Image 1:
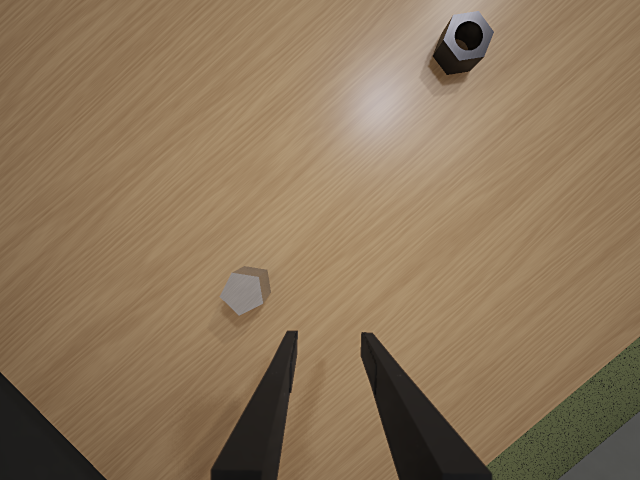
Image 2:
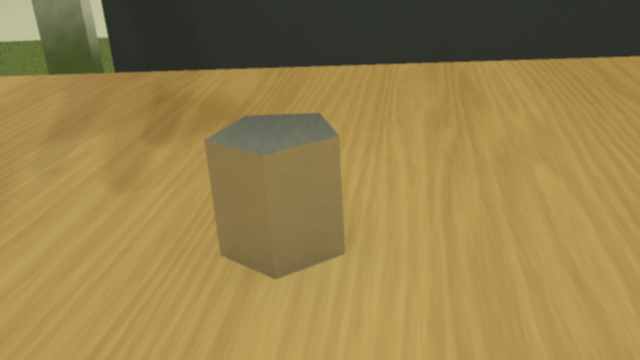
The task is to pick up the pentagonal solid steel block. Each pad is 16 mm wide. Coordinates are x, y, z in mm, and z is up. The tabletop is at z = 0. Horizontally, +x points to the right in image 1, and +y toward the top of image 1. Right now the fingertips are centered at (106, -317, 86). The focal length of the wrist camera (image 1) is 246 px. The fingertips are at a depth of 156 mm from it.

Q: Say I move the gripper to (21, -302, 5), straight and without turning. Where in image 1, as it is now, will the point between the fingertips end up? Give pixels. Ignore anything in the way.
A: (236, 288)

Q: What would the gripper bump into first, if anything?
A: The pentagonal solid steel block
